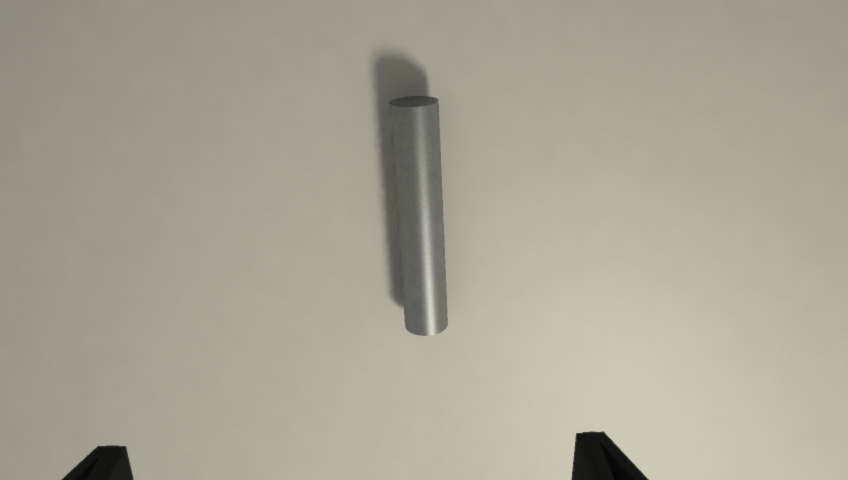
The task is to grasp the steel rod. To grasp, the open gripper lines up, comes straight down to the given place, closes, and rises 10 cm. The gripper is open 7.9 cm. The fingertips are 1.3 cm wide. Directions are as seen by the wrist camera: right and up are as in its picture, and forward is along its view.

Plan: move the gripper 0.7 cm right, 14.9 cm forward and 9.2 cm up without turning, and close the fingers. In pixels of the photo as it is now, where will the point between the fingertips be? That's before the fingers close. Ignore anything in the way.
(410, 111)

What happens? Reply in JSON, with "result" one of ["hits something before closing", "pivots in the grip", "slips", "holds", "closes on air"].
{"result": "holds"}

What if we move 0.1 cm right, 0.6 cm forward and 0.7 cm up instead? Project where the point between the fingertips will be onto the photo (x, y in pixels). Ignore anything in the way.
(364, 420)

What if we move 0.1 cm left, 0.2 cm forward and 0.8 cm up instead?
(352, 420)
